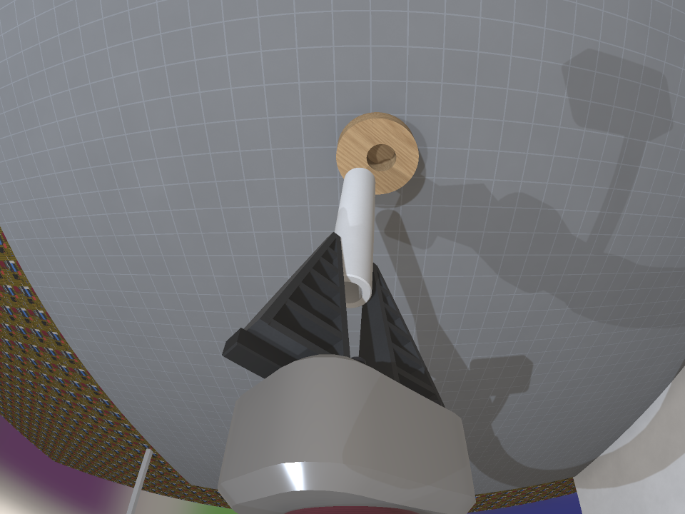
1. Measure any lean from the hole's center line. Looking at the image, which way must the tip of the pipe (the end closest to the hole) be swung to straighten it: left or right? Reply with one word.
left
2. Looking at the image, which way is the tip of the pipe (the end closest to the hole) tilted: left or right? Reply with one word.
right
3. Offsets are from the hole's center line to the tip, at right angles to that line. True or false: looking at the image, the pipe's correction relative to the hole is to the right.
True
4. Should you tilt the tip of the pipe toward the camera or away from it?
away
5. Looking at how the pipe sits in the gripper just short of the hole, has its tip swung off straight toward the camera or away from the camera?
Its tip has swung 2° toward the camera.
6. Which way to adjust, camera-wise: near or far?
Near.
